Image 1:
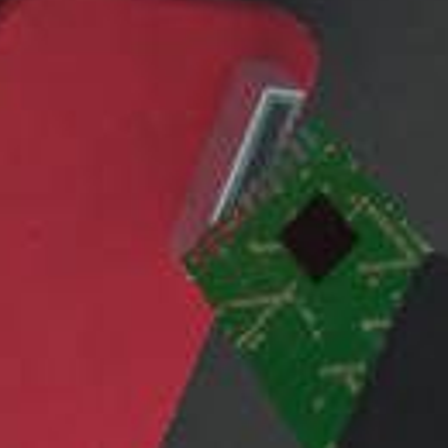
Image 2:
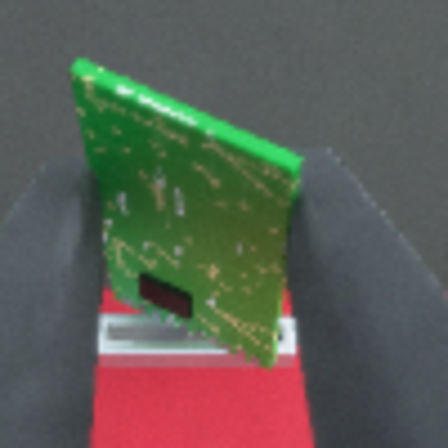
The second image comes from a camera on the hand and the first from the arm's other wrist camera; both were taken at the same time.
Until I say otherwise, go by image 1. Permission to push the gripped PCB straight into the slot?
No. Turn the gripped PCB 25° anticlockwise, as seen from its back end. Then guide it straight in.
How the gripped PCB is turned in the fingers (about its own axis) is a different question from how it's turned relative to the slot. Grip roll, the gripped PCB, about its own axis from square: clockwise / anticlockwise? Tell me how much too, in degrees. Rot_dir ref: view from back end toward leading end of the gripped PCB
clockwise, 29°
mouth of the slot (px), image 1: [247, 189]
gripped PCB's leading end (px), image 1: [250, 189]
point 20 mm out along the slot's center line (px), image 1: [327, 295]
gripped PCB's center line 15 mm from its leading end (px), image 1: [309, 267]
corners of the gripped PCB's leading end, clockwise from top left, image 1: [312, 114], [320, 121], [188, 263], [179, 258]
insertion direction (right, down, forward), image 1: [-0.56, -0.50, 0.66]
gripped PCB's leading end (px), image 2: [195, 330]
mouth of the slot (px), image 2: [195, 333]
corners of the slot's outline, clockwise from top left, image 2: [106, 323], [284, 325], [284, 342], [105, 341]
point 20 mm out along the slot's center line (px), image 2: [193, 285]
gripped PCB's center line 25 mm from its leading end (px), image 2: [192, 269]
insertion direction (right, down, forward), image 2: [-0.05, 0.37, 0.93]
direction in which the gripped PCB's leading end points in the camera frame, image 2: [-0.06, 0.37, 0.93]
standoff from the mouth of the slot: 0.2 mm
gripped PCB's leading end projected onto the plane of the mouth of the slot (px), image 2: [195, 331]
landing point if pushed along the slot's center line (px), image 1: [249, 188]
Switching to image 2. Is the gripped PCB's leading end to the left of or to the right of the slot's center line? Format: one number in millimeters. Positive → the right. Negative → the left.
-0.1
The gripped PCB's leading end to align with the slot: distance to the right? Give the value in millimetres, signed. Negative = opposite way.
0.1
